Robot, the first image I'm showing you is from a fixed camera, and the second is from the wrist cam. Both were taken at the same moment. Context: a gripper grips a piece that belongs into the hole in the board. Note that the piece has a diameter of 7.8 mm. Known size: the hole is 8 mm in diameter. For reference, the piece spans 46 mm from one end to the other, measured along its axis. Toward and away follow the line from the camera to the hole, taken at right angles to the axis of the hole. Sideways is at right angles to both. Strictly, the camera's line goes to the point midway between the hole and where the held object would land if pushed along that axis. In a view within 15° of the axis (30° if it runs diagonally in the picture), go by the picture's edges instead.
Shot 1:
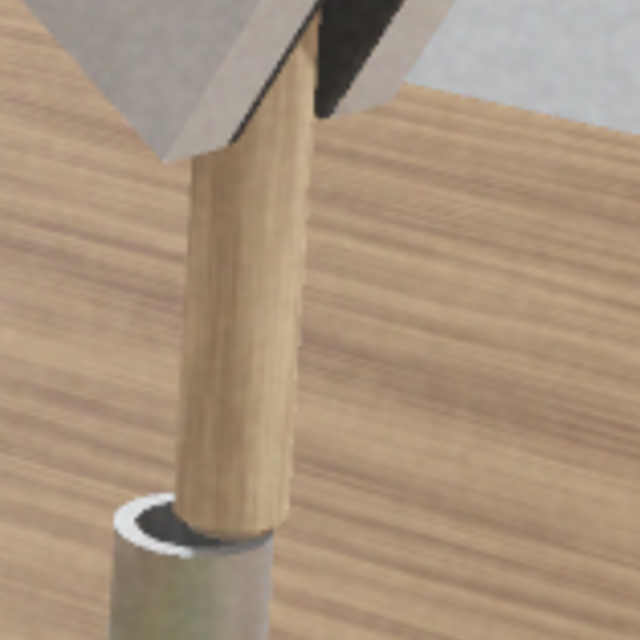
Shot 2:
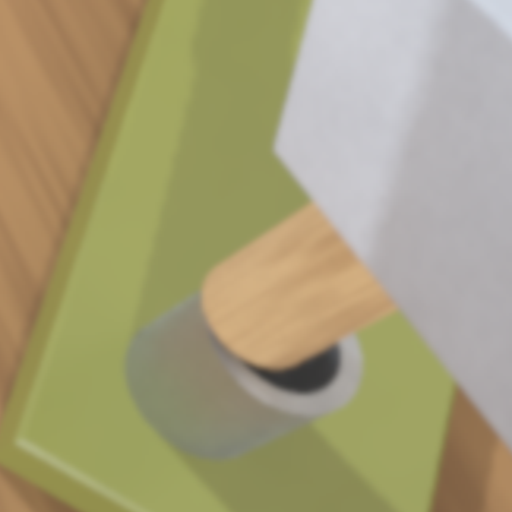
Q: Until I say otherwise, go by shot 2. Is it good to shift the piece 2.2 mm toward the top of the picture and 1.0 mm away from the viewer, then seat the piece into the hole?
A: Not yet. That move goes the wrong way. Move the piece 2.2 mm toward the bottom of the picture and 1.0 mm away from the viewer. Then push it straight in.
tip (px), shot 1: (229, 522)
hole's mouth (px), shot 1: (194, 524)
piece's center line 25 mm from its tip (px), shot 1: (250, 172)
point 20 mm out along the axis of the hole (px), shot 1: (209, 245)
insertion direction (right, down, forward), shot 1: [-0.04, 0.96, 0.26]
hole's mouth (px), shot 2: (283, 338)
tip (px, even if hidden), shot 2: (251, 316)
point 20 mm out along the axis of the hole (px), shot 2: (430, 255)
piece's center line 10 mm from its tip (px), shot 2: (317, 277)
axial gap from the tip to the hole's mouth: 0.2 mm
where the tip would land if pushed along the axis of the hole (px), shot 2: (250, 317)
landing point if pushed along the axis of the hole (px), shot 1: (229, 524)
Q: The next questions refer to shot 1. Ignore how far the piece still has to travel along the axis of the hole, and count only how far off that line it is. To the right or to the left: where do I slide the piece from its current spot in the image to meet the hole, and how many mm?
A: To the left, 2.4 mm
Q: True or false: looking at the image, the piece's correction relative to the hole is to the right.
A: False
